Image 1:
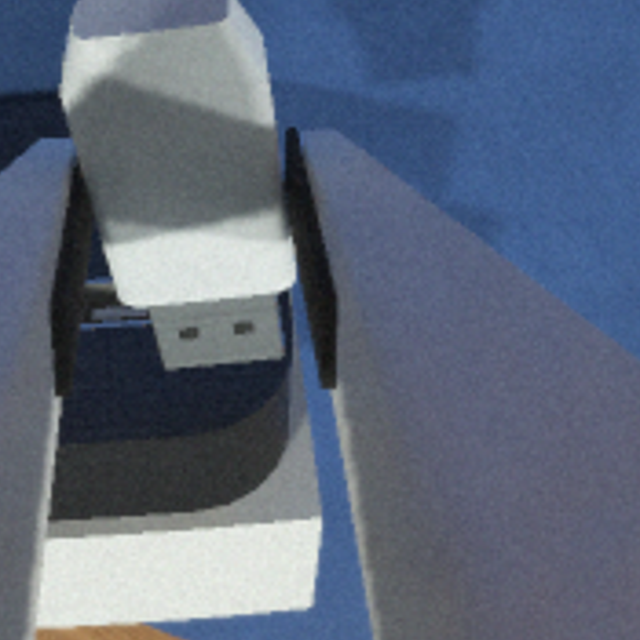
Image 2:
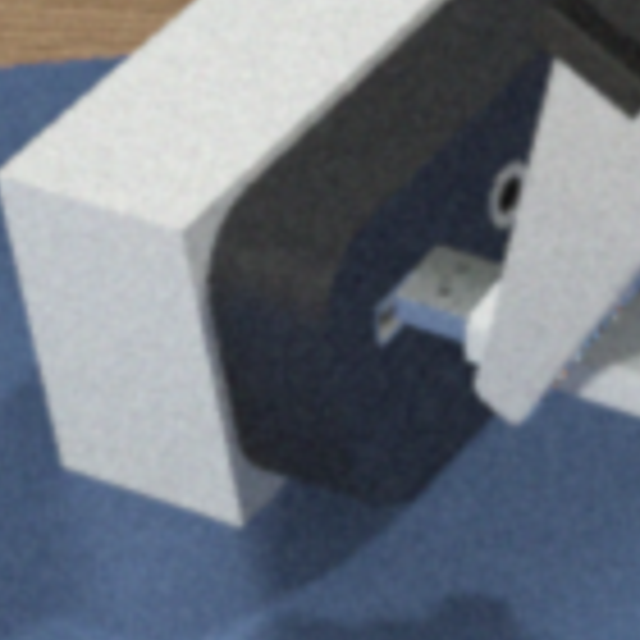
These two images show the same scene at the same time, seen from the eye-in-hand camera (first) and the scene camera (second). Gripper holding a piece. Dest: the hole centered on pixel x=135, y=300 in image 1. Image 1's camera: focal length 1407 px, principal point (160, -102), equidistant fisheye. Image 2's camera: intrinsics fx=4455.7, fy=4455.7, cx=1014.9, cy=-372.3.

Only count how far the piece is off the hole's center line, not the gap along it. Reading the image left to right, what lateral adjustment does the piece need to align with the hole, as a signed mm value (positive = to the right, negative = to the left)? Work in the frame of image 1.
-9 mm
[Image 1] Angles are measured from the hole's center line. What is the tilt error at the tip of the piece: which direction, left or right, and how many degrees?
Right, 5.9°
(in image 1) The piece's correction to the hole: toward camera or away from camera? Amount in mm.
Away from camera, 13 mm.
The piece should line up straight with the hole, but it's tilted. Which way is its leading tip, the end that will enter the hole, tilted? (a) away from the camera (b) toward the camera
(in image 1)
b
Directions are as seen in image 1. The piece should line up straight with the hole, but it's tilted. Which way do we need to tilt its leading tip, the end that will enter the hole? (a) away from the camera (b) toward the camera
a
